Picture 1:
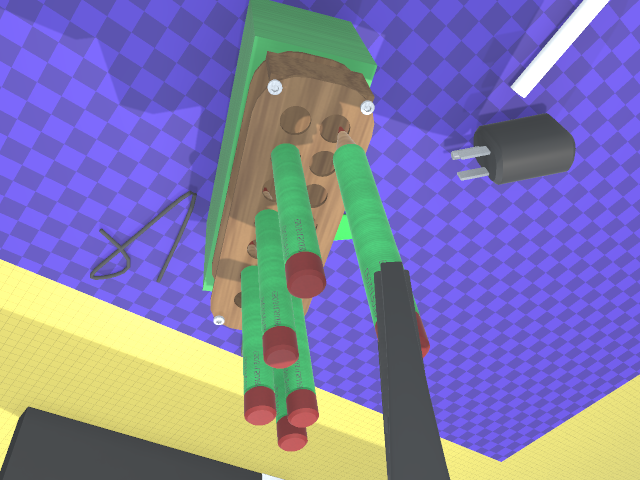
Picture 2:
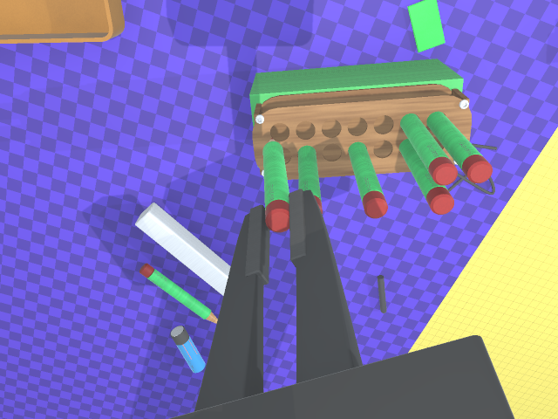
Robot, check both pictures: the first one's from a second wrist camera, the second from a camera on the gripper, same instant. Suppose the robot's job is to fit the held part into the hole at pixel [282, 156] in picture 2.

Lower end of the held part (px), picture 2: [271, 138]

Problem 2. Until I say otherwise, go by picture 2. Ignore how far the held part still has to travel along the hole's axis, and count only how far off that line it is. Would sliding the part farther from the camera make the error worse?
No

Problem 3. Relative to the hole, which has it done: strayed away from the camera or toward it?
toward

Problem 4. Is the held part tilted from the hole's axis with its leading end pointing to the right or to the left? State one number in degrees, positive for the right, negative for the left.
-4

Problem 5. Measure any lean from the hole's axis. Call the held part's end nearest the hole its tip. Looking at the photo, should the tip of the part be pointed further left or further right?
It should be pointed further right.
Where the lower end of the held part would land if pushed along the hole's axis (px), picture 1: [336, 117]

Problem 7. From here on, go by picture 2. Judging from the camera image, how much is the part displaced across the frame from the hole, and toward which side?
6.4 mm toward the left

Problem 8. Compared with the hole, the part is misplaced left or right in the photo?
Left
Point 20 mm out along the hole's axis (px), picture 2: [281, 170]
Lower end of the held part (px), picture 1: [340, 127]
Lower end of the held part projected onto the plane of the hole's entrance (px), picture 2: [272, 134]
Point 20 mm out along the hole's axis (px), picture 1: [301, 148]
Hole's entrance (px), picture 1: [295, 120]
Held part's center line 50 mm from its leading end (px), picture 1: [368, 223]

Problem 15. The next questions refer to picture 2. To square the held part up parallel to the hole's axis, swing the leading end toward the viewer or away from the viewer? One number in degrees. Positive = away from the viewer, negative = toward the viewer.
-1

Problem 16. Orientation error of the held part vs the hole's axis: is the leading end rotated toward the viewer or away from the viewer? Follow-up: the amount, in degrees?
Away, 1°

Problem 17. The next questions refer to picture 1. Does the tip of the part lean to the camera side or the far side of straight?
It leans to the camera side, by 4°.
